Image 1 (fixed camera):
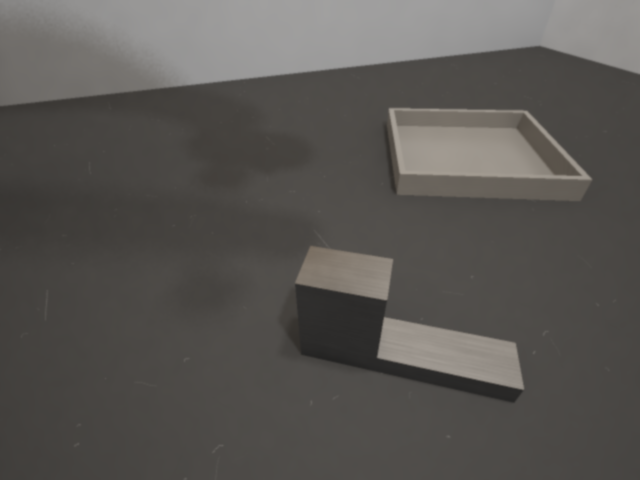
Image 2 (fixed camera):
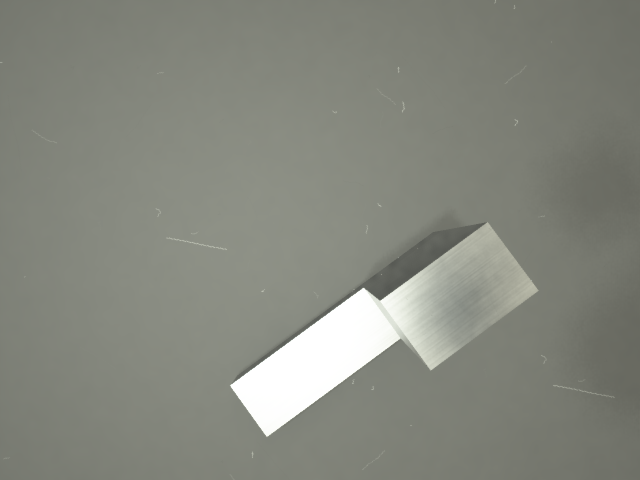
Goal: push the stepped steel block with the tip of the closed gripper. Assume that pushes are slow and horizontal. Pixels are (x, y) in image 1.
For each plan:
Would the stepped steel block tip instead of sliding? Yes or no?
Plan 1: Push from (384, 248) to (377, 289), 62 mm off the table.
Yes
